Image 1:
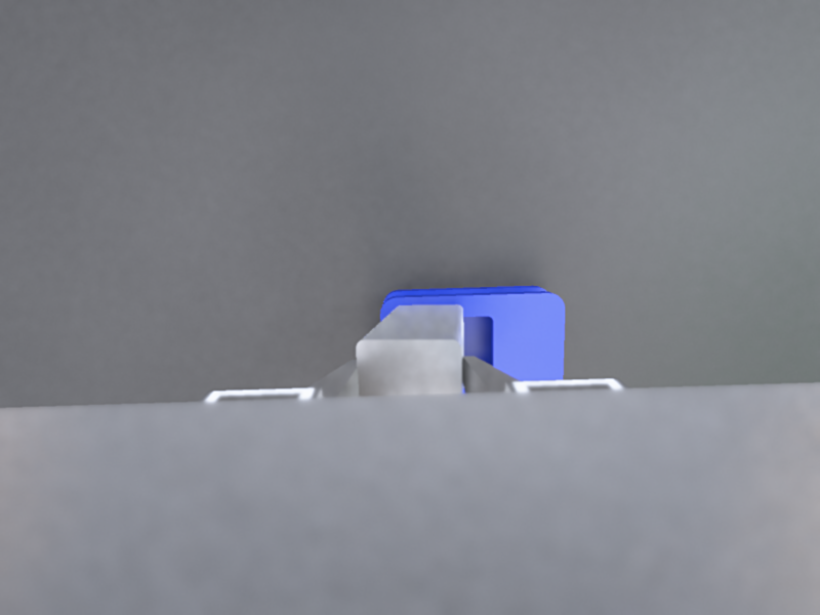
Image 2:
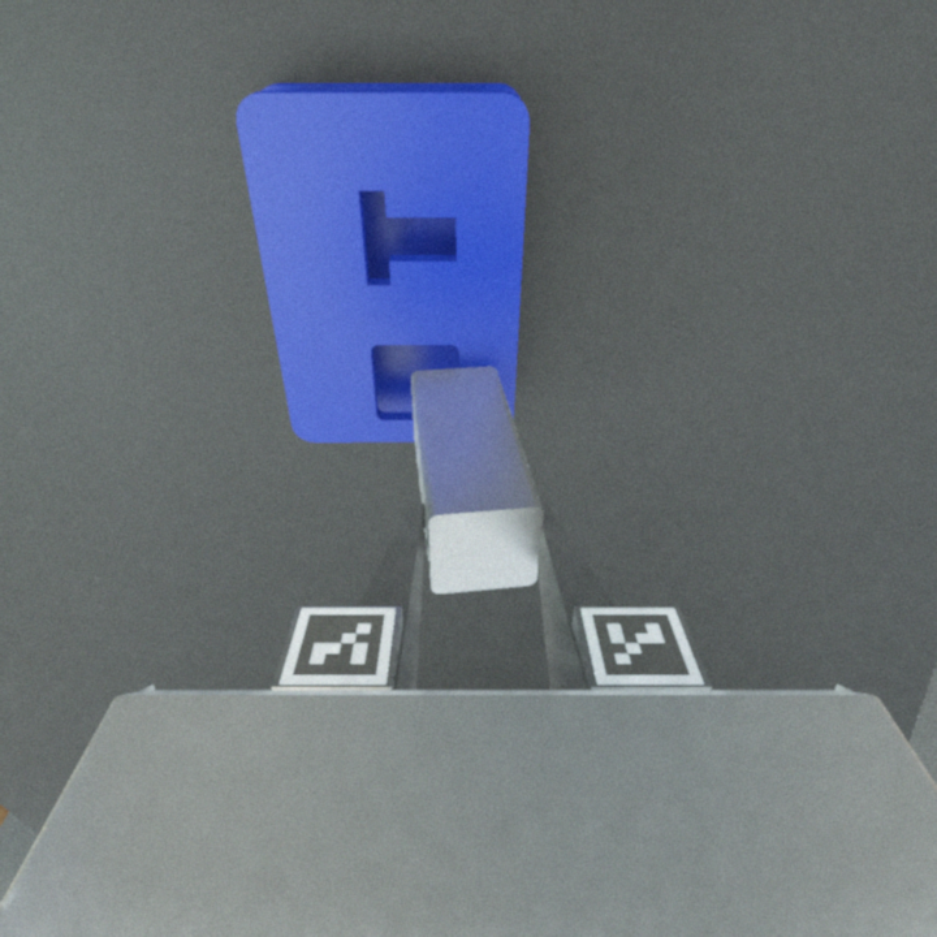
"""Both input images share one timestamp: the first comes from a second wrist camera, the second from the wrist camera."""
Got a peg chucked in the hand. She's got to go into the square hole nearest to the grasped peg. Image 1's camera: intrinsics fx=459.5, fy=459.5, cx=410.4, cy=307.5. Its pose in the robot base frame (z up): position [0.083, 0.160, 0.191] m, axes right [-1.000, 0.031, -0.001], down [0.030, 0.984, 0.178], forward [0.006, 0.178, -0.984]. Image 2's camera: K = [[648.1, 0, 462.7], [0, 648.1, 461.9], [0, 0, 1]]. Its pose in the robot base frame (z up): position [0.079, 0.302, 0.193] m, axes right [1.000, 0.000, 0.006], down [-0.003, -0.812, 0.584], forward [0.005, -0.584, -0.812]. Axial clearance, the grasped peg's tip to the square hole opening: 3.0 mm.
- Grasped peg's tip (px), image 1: (429, 338)
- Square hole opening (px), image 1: (459, 350)
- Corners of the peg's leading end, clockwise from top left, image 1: (395, 305), (463, 304), (464, 371), (397, 371)
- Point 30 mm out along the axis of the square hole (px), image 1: (469, 375)
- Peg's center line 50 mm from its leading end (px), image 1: (414, 377)
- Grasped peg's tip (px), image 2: (454, 405)
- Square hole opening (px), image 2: (416, 384)
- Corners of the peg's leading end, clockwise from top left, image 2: (410, 371), (497, 366), (494, 436), (414, 442)
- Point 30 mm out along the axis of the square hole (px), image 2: (410, 439)
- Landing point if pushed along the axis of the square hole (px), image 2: (454, 400)
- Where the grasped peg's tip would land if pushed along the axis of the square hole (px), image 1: (429, 336)
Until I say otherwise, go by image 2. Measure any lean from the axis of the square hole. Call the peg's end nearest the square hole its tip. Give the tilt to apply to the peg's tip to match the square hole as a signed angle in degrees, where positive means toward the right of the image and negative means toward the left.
+7°
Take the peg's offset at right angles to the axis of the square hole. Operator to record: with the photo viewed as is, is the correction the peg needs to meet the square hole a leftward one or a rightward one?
Leftward
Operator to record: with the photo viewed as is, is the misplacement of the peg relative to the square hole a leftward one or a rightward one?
Rightward
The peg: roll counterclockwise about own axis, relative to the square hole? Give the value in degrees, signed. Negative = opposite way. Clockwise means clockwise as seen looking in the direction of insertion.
0
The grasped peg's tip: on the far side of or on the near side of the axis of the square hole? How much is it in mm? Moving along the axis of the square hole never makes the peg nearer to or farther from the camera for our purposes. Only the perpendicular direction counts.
Far side, 5 mm
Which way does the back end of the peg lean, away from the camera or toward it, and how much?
Away from the camera, 2 degrees.
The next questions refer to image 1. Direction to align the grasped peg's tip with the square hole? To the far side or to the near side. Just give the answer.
Far side
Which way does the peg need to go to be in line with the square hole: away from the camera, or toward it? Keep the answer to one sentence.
It needs to go away from the camera.
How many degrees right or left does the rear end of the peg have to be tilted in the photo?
6° right.
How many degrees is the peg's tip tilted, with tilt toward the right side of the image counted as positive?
6°
